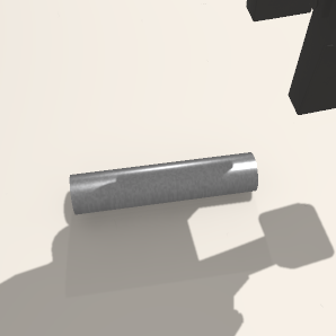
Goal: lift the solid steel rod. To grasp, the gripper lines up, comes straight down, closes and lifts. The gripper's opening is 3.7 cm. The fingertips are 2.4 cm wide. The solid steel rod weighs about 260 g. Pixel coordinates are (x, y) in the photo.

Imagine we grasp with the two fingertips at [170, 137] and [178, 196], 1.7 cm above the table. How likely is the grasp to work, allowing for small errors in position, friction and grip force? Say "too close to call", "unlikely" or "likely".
too close to call
